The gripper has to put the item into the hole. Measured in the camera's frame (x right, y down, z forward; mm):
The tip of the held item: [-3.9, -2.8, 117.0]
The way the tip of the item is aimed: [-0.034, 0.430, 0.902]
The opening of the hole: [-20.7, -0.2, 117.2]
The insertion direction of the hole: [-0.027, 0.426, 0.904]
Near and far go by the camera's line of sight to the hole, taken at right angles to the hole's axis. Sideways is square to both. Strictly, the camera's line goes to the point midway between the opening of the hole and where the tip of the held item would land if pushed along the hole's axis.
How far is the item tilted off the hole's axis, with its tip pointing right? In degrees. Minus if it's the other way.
0
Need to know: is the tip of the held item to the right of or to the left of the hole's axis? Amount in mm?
16.9 mm right
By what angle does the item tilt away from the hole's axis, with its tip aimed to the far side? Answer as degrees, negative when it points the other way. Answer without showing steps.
0
